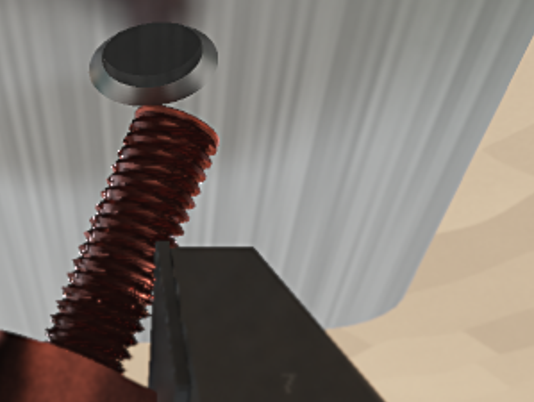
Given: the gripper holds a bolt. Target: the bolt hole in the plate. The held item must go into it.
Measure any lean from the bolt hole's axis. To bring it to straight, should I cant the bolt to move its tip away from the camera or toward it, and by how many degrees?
Tip away from the camera, 14°
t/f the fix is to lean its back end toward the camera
true
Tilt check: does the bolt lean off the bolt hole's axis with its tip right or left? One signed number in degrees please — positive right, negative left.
+27
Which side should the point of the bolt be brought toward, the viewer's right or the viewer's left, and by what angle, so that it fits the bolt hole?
The viewer's left, 27°
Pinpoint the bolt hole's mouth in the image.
[153, 66]
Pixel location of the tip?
[178, 125]
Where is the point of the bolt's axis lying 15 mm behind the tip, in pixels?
[112, 285]
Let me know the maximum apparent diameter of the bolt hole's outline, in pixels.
102
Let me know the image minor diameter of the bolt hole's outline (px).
65
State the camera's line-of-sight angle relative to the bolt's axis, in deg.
71
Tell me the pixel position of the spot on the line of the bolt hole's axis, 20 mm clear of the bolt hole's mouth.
[173, 268]
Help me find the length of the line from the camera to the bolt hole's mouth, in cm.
9.5 cm
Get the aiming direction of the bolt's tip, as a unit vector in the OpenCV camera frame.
[0.38, -0.92, 0.09]
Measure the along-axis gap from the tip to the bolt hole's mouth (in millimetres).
6.2
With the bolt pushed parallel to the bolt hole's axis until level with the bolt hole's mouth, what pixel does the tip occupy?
[172, 66]
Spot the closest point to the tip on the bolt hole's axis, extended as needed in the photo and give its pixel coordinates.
[159, 125]
